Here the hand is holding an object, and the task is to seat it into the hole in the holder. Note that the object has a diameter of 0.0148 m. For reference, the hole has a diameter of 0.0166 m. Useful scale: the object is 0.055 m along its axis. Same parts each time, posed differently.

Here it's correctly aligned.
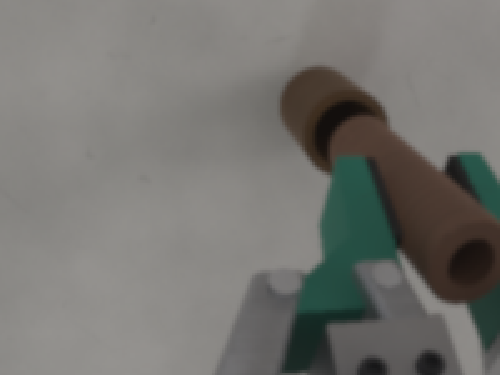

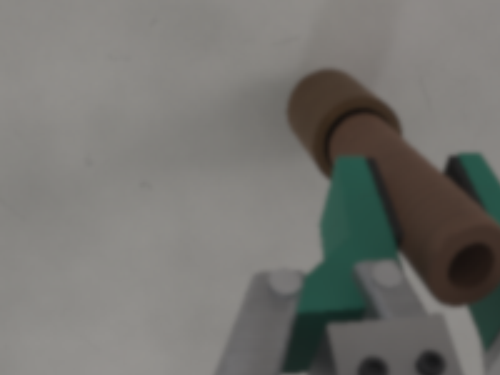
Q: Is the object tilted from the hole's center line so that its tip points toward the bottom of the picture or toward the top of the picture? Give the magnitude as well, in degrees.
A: 0°
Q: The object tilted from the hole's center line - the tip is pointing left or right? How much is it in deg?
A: 0°
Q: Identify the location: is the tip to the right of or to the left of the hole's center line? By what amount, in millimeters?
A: Left, 0.1 mm
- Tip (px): (361, 146)
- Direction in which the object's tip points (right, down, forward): [0.00, -0.27, 0.96]

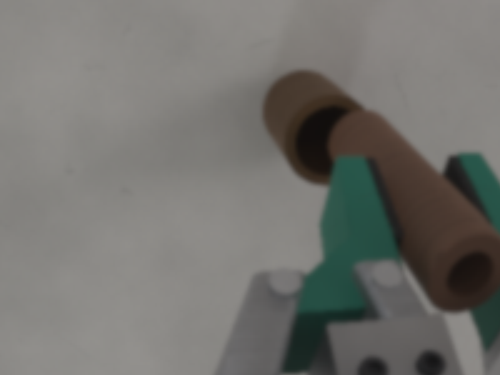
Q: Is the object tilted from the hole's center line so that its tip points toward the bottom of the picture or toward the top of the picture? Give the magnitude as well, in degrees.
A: Up, 4°
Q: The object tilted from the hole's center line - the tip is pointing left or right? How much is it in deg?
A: 0°
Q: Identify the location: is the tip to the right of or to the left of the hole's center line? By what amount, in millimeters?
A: Right, 5.5 mm
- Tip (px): (360, 141)
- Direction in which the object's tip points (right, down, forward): [0.00, -0.31, 0.95]

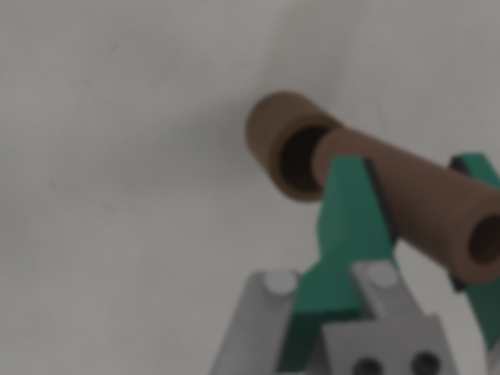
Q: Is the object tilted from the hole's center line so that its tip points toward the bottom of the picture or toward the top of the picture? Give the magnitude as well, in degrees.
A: Down, 4°
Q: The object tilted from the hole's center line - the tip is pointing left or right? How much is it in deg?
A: Left, 5°
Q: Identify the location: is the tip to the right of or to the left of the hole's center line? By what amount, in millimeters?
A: Right, 4.4 mm
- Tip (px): (343, 160)
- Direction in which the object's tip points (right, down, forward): [-0.12, -0.14, 0.98]

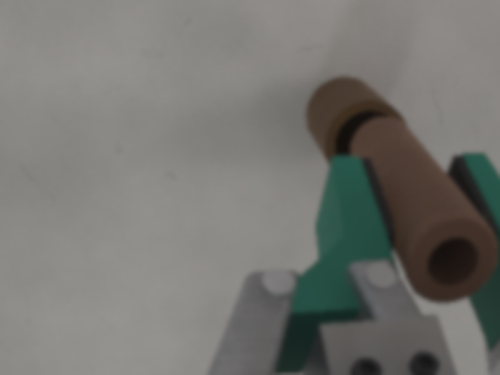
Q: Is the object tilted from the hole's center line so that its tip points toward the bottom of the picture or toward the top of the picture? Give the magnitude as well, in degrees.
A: 0°
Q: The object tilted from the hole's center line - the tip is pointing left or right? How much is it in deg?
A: Right, 4°
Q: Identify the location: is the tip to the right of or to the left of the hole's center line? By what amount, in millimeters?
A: Right, 0.1 mm
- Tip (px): (383, 149)
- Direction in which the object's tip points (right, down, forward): [0.16, -0.24, 0.96]

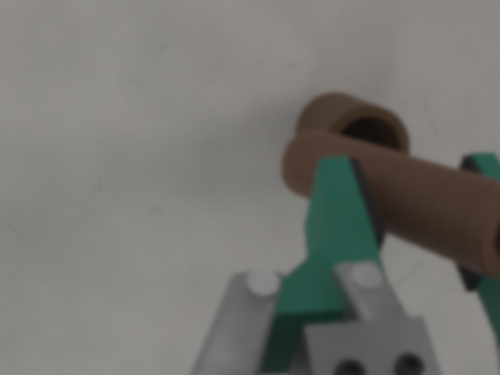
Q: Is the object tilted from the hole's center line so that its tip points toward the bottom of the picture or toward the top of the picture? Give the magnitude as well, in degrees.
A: Up, 1°
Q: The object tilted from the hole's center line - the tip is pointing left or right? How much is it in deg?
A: Left, 21°
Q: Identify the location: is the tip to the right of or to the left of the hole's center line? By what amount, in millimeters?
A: Left, 15.2 mm
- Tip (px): (309, 162)
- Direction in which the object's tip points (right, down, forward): [-0.36, -0.13, 0.92]

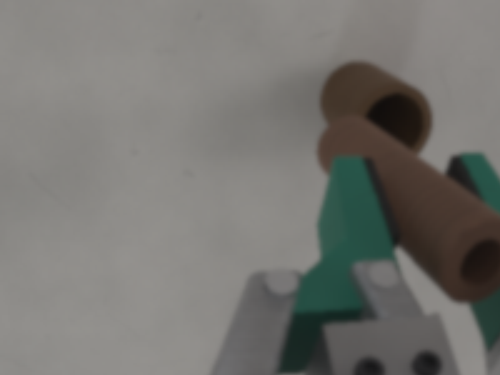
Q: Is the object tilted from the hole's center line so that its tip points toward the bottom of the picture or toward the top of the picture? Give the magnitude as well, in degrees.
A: 0°
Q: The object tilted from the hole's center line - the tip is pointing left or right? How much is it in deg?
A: Left, 4°
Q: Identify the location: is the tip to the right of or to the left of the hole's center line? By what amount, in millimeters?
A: Left, 16.3 mm
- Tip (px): (347, 148)
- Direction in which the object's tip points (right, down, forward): [-0.09, -0.25, 0.96]
